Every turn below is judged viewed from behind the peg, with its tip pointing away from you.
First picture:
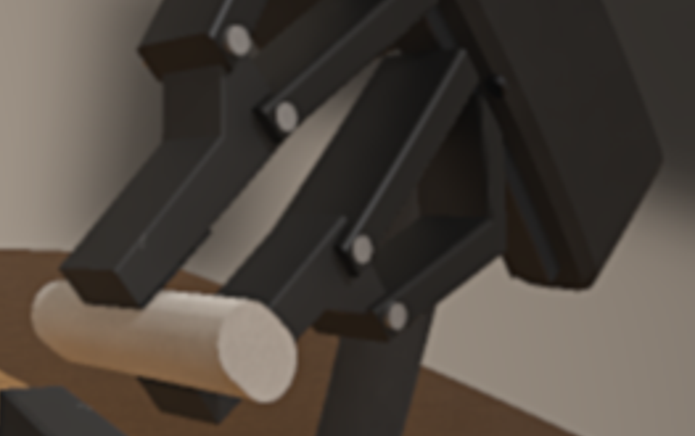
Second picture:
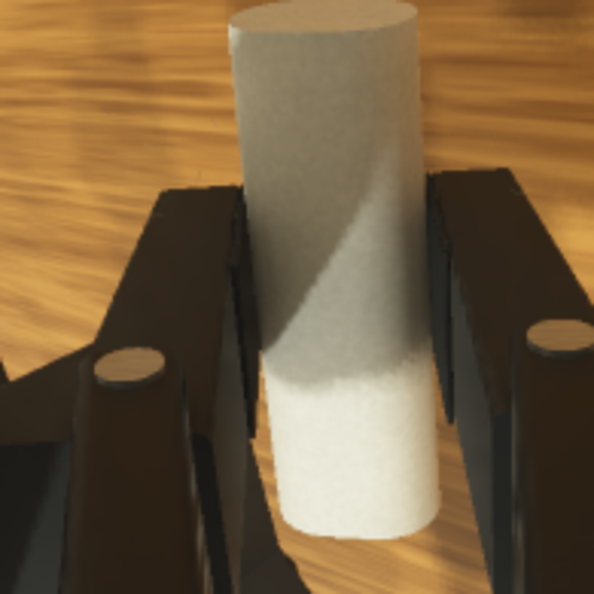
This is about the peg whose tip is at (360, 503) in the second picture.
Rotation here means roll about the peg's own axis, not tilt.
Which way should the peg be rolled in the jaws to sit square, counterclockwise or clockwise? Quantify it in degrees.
counterclockwise, 13.5 degrees
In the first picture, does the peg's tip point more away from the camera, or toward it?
toward
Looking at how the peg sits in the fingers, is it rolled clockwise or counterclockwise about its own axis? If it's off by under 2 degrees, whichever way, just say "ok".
clockwise
